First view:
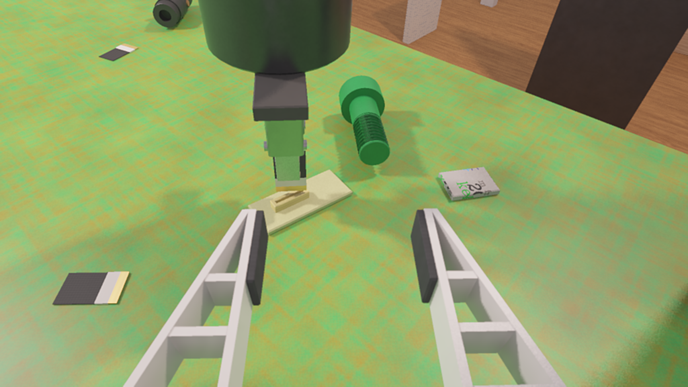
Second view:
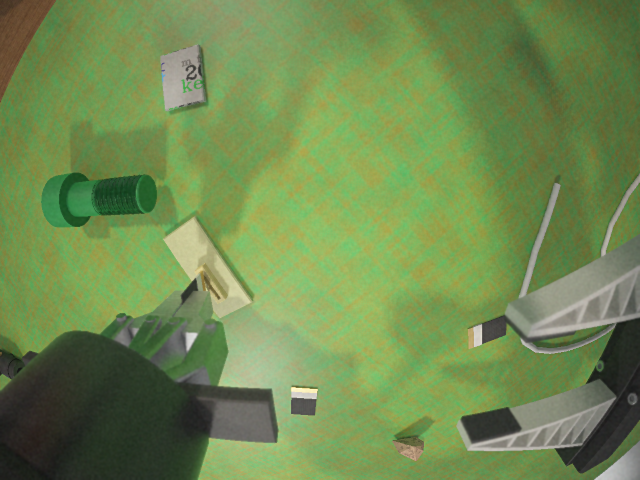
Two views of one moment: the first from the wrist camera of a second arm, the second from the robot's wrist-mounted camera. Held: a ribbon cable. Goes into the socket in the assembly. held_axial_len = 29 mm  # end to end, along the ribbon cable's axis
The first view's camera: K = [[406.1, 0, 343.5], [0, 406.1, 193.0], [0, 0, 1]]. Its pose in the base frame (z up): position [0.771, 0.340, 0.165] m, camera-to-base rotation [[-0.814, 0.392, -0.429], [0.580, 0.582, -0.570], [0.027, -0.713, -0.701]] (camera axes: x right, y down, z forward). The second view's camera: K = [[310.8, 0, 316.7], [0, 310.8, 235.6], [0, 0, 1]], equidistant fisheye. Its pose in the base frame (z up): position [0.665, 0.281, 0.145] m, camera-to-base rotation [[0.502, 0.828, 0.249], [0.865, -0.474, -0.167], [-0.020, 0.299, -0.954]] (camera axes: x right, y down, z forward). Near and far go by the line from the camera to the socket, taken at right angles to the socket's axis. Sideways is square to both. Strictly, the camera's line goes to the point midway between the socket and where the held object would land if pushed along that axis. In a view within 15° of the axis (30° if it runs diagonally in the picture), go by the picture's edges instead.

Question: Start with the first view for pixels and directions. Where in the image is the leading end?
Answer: (291, 190)
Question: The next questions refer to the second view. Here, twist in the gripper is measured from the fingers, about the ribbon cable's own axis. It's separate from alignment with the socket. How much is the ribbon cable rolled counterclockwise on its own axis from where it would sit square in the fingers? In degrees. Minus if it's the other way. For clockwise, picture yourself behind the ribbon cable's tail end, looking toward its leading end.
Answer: 0
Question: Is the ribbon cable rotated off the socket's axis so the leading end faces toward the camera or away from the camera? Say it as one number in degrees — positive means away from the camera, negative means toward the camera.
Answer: 2
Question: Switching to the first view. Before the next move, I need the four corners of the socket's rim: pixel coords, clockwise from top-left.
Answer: (275, 201), (302, 188), (304, 190), (276, 203)
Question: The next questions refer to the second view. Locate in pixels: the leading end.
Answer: (204, 285)
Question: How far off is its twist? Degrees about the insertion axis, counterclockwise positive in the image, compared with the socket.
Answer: -29
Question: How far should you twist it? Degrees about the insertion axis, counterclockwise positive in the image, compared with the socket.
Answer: +29
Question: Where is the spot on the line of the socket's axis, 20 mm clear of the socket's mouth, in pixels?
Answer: (196, 304)
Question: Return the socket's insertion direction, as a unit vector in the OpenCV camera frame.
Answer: [0.02, -0.30, 0.95]
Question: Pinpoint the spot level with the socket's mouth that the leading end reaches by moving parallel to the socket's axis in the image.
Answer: (205, 283)
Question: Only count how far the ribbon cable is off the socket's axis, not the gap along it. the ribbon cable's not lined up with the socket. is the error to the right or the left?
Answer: to the left
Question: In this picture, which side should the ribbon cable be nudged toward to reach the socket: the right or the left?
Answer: It should be nudged toward the right.
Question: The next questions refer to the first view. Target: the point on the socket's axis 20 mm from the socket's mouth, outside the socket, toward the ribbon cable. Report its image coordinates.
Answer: (287, 169)
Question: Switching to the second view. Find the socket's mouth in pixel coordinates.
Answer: (209, 285)
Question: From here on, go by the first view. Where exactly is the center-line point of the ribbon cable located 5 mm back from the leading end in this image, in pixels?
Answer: (291, 184)
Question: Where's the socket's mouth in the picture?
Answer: (289, 195)
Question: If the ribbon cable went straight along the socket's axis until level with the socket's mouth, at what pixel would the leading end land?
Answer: (291, 192)
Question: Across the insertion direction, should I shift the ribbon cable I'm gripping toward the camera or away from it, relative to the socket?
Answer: I should shift it toward the camera.
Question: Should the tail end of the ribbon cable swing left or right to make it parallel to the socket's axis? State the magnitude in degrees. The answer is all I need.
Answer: left, 1°
